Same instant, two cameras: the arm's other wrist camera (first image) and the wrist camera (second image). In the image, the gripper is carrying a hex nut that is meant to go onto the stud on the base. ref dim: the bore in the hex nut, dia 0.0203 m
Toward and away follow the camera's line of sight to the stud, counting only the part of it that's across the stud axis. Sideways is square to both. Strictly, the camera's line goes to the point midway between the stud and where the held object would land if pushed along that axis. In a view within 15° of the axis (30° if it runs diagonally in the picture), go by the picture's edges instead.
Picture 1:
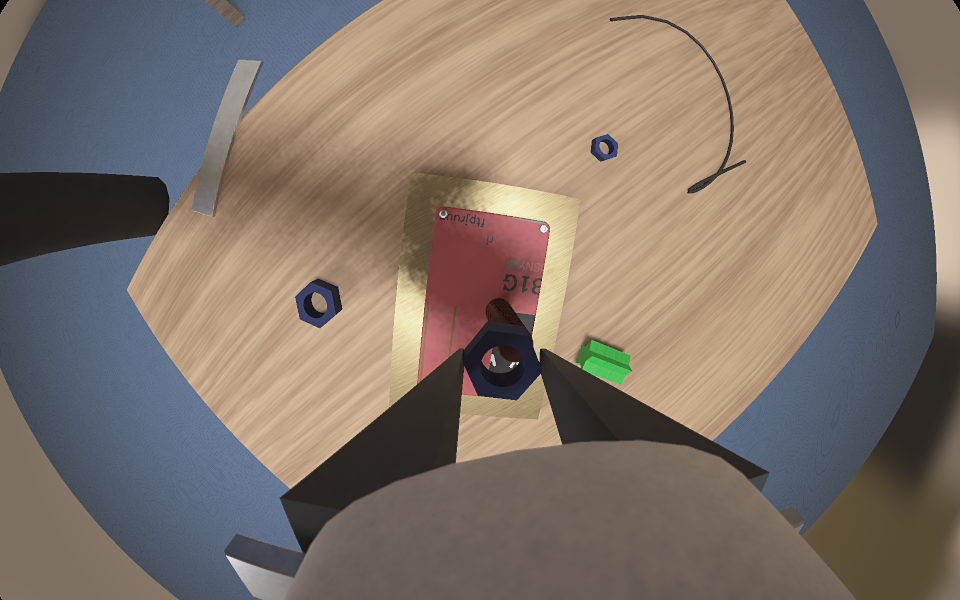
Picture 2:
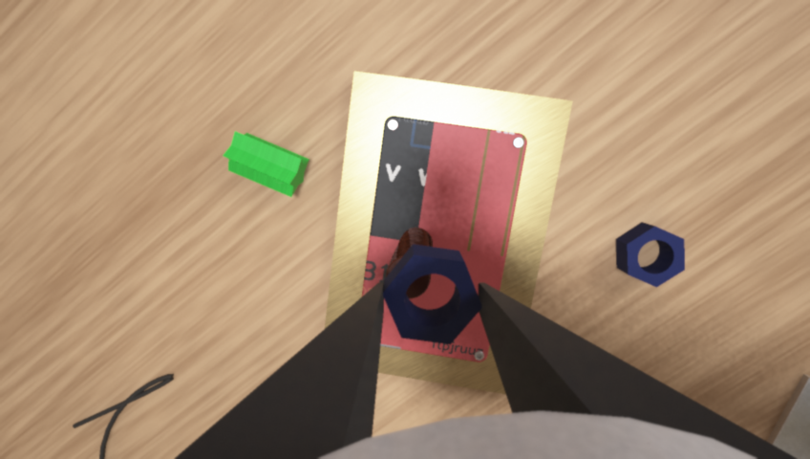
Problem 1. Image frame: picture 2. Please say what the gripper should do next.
Tilt the hex nut's back end 4° left, pivoting on its leading end. Move the hex nut 0.0094 m left and 0.0014 m away from the camera. Then push it straight on.
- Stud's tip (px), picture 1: (516, 346)
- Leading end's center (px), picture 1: (500, 354)
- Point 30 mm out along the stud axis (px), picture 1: (527, 368)
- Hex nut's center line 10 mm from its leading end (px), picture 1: (502, 361)
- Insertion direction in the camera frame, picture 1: [-0.07, -0.23, 0.97]
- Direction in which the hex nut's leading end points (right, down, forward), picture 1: [0.00, -0.20, 0.98]
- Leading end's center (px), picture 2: (429, 285)
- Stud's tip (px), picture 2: (408, 277)
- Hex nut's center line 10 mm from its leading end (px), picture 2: (431, 294)
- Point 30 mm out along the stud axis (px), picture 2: (402, 300)
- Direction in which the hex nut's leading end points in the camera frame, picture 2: [0.00, -0.20, 0.98]
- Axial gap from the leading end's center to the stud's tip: 0.0110 m
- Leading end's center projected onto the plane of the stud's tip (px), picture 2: (430, 278)
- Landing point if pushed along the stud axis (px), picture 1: (498, 346)
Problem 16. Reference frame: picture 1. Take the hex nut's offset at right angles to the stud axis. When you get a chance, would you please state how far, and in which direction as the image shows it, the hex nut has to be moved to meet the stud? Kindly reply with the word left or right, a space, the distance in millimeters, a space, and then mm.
right 8.8 mm
